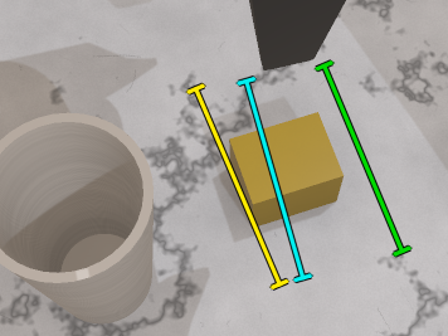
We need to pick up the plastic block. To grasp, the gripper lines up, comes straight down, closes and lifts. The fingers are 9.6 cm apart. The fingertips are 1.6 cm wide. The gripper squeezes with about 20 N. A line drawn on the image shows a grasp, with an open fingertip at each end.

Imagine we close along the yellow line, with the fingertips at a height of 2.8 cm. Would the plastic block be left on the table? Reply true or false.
false
